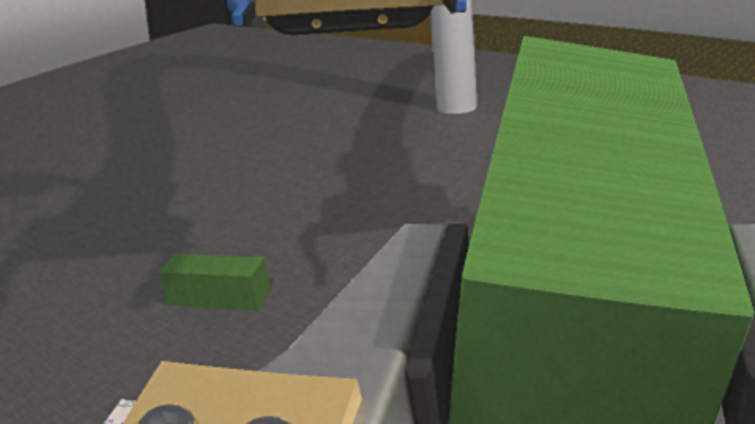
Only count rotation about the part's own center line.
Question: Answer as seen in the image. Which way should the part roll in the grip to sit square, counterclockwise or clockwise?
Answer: Counterclockwise
